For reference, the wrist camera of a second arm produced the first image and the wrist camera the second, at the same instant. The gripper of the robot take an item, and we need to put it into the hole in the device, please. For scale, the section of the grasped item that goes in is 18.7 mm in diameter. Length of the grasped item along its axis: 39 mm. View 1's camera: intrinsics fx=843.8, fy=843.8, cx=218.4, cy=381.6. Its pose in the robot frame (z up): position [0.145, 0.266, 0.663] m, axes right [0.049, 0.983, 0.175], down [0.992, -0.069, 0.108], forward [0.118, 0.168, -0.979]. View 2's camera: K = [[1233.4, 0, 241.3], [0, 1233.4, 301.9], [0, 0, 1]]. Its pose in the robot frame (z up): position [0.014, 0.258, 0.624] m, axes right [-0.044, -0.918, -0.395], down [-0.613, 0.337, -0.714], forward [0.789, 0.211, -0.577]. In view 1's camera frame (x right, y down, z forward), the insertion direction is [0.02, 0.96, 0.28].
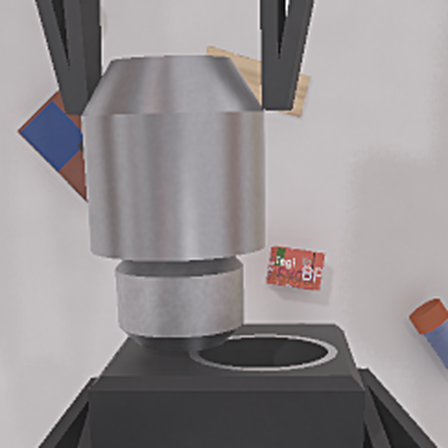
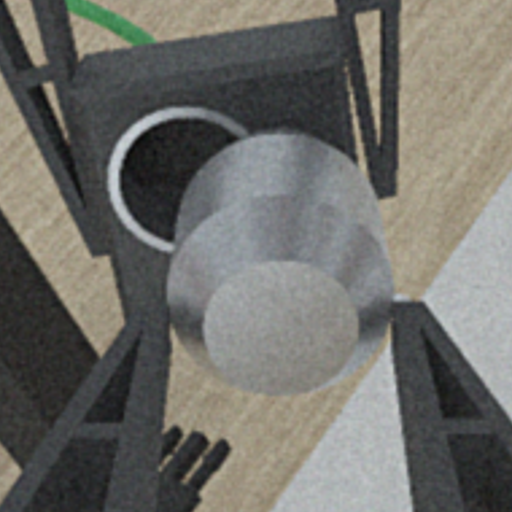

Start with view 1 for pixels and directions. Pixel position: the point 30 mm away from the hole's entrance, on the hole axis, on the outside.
(261, 140)
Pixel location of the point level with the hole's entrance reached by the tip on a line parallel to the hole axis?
(182, 349)
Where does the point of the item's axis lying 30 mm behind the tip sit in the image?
(174, 132)
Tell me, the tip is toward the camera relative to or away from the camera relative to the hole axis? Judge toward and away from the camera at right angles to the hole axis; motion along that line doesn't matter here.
away
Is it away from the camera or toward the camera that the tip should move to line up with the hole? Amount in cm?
toward, 0.26 cm
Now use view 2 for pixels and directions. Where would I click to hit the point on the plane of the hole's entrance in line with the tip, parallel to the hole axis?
(278, 182)
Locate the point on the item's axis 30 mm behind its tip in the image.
(280, 289)
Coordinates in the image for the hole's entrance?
(188, 183)
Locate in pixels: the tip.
(278, 186)
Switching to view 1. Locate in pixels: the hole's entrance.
(262, 351)
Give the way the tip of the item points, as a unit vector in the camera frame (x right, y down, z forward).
[0.03, 0.95, 0.30]
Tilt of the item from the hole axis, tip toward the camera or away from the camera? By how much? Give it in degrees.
away, 1.2°
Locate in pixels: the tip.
(182, 340)
